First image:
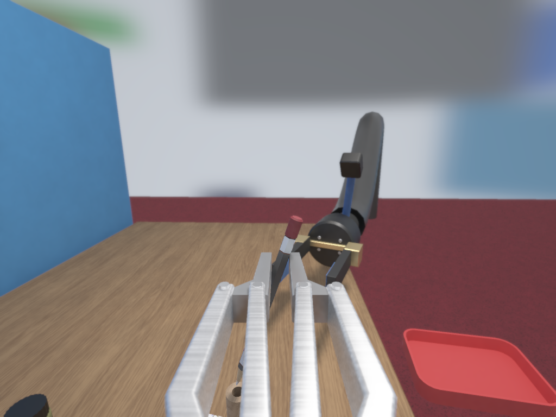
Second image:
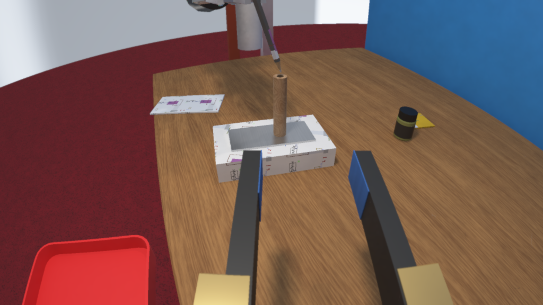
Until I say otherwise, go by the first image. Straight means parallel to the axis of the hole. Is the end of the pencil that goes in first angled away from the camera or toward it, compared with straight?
away

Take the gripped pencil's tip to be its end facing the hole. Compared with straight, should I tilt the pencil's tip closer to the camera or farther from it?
Closer to the camera.

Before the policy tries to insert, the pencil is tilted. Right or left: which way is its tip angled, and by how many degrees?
Left, 18 degrees

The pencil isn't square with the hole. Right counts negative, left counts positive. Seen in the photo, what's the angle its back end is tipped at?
-18°

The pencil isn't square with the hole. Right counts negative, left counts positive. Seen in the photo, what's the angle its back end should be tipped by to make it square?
18°
